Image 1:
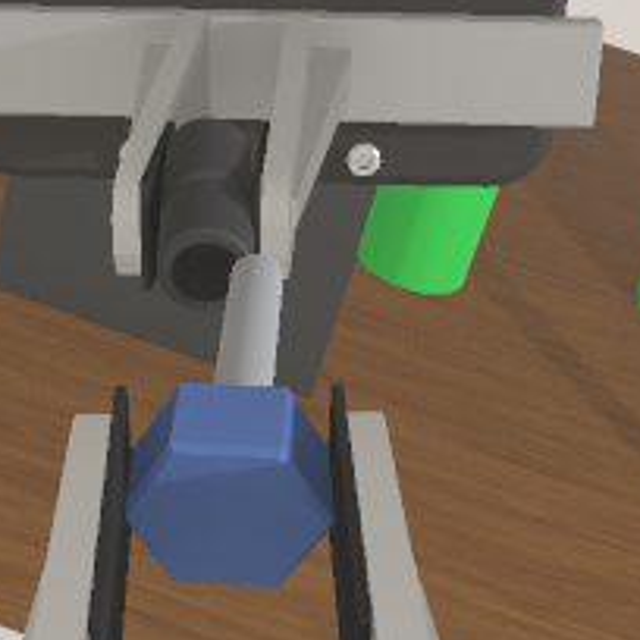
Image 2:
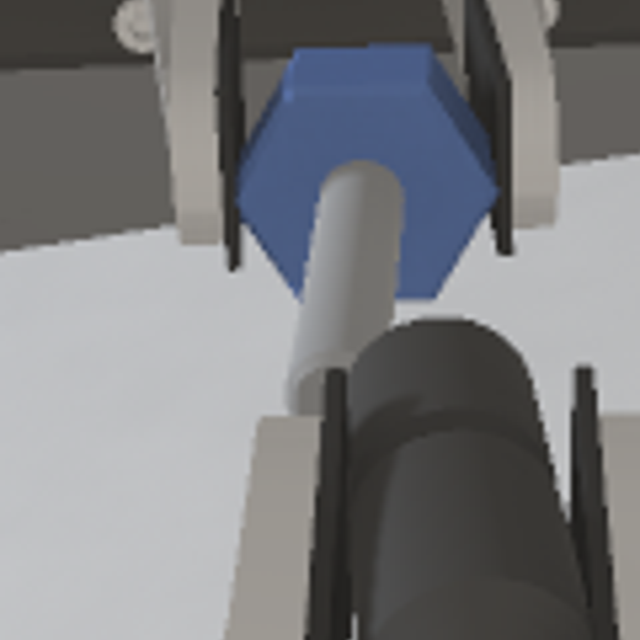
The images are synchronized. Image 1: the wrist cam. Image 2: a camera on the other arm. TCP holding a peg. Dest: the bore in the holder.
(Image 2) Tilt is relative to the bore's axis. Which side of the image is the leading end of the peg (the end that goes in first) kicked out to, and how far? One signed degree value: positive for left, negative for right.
5.1°
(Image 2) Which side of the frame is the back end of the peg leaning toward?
Right
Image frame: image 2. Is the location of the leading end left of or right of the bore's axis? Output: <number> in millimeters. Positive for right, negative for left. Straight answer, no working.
-5
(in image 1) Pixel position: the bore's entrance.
[205, 272]
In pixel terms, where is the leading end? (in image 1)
[257, 273]
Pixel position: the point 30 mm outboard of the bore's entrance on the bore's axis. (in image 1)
[200, 505]
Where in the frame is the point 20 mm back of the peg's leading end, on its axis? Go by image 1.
[239, 415]
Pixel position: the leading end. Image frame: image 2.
[334, 400]
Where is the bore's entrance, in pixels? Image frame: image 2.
[437, 400]
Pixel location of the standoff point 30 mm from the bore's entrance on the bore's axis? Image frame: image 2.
[400, 161]
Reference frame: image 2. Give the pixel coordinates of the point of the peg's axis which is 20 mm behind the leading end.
[358, 228]
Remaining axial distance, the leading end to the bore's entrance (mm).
0 mm
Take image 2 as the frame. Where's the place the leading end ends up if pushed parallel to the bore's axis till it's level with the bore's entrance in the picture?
[334, 404]
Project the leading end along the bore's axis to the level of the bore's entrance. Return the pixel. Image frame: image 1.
[257, 271]
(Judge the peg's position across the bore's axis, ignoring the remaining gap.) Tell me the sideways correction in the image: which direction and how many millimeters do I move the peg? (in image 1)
Left, 5 mm
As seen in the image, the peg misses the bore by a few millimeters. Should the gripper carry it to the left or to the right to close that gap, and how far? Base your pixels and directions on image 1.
To the left, 5 mm
